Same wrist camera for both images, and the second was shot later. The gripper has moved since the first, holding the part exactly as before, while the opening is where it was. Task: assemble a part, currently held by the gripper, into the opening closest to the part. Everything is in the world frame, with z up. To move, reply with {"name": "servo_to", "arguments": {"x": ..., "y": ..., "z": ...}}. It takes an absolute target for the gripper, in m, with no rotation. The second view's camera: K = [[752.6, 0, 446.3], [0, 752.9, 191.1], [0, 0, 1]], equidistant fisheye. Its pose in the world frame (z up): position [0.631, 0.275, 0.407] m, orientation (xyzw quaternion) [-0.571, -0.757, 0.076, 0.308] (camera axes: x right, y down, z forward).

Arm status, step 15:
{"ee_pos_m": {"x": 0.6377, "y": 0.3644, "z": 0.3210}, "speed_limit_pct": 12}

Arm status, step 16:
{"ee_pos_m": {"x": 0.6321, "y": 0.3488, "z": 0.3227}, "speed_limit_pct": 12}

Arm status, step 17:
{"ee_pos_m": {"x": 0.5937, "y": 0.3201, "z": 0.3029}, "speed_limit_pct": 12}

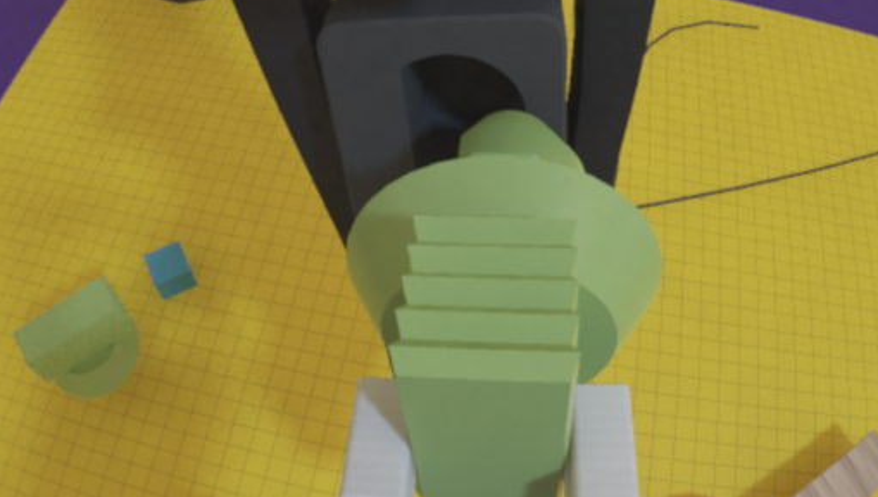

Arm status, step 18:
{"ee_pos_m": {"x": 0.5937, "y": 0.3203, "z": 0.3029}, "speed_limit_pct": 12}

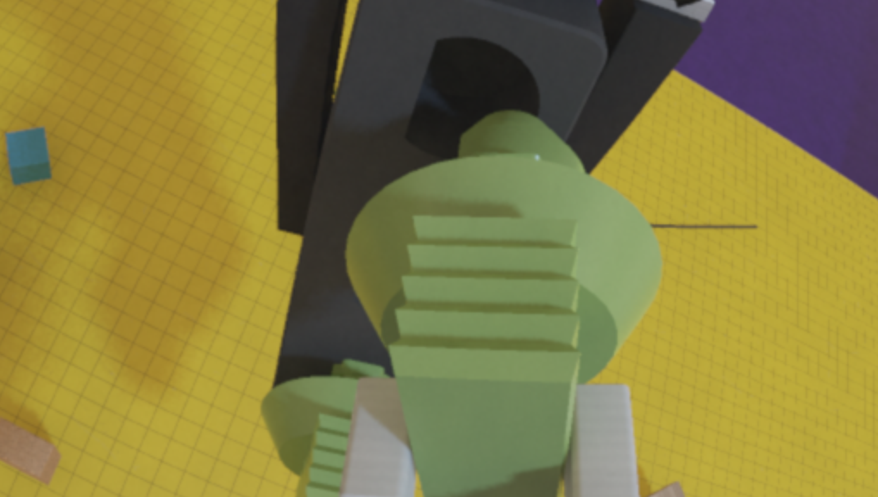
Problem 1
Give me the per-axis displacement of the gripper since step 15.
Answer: {"x": -0.0440, "y": -0.0441, "z": -0.0181}
